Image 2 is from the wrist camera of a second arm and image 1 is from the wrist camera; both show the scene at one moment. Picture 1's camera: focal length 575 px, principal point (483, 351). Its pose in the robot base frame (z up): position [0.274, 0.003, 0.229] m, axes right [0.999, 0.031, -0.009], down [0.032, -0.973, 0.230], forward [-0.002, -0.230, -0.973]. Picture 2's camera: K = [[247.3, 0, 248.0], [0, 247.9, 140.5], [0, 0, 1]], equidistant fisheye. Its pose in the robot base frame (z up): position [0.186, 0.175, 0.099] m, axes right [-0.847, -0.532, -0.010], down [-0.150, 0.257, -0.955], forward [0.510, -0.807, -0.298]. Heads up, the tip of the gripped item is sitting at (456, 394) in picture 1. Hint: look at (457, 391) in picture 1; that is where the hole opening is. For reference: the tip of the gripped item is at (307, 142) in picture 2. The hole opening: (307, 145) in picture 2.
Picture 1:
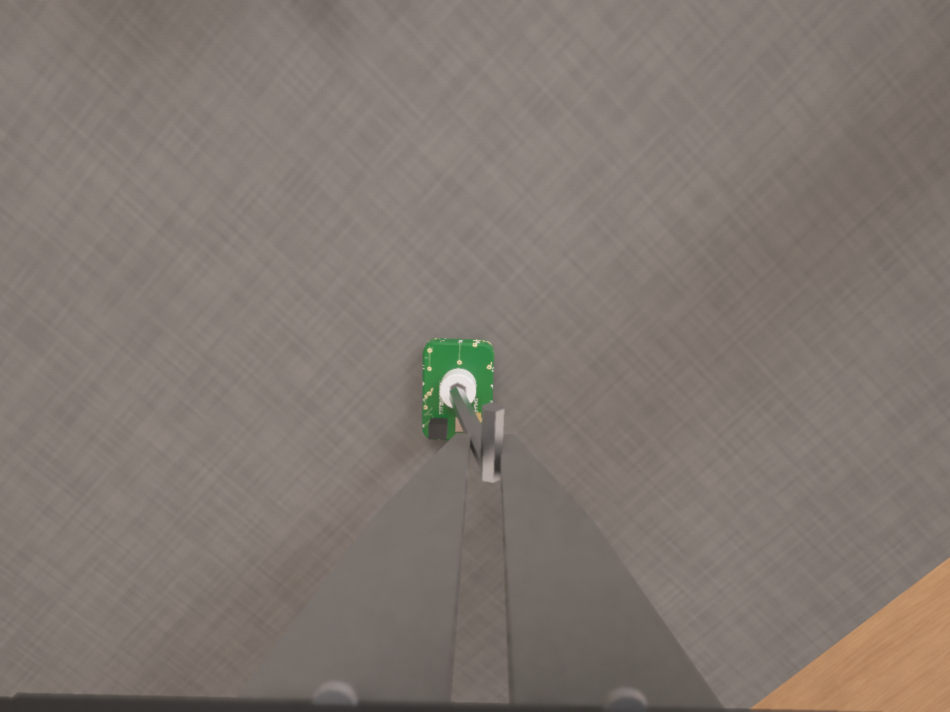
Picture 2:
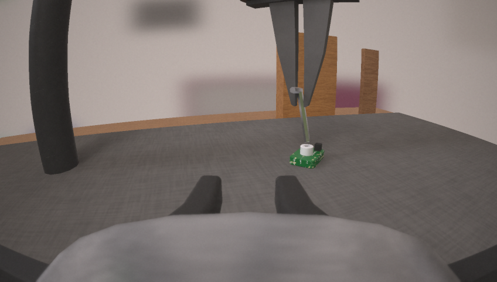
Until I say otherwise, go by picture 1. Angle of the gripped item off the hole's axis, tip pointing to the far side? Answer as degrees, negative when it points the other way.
-3

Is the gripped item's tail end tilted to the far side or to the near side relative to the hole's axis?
Far side

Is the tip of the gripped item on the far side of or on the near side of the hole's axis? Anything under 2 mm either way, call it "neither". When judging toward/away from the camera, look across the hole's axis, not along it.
neither

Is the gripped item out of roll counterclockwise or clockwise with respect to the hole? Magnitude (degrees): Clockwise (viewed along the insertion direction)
1° counterclockwise

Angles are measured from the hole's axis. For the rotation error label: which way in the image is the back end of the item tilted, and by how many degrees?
Right, 15°
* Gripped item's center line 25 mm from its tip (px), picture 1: (469, 422)
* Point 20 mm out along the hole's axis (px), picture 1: (454, 409)
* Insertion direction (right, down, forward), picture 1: [0.01, -0.23, 0.97]
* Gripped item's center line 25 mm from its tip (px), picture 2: (303, 118)
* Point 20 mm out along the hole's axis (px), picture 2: (308, 127)
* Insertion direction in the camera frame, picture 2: [0.01, 0.95, 0.30]
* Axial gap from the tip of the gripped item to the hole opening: 4 mm
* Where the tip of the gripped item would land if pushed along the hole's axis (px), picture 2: (307, 146)
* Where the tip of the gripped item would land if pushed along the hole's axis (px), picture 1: (456, 390)
